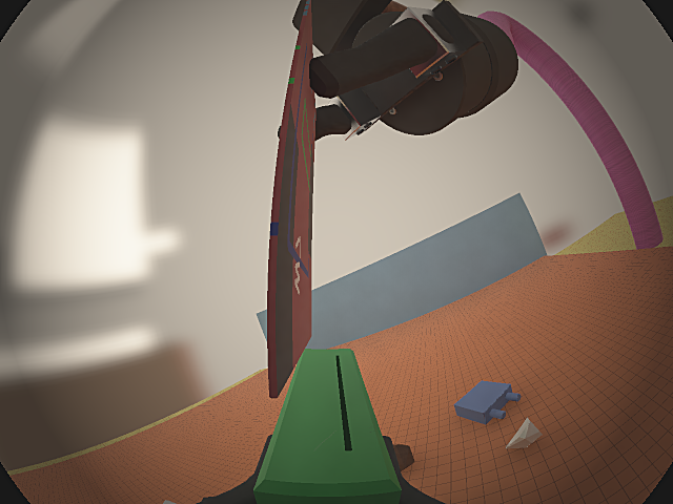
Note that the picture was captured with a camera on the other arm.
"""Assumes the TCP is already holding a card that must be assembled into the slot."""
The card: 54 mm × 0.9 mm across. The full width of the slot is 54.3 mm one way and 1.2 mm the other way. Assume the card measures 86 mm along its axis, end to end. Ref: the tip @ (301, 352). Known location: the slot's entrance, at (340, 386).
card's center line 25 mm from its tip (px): (301, 237)
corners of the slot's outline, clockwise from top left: (335, 356), (339, 356), (351, 446), (344, 447)
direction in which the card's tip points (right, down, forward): [0.01, 0.98, -0.21]
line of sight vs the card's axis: 79°
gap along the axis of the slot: 13.9 mm
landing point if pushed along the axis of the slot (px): (303, 408)
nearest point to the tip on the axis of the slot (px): (341, 338)
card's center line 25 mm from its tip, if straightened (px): (300, 233)
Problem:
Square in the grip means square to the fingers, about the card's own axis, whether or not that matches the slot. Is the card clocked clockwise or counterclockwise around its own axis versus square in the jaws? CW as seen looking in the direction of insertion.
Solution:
clockwise
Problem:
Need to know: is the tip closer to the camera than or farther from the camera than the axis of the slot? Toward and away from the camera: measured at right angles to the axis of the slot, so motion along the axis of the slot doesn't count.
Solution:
closer
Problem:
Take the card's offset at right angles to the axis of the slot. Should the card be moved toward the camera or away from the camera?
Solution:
away from the camera
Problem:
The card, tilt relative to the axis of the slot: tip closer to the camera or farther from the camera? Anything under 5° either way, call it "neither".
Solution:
closer
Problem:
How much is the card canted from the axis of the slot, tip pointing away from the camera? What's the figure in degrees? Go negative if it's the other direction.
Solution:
-7
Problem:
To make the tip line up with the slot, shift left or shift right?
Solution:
right
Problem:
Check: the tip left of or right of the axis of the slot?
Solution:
left
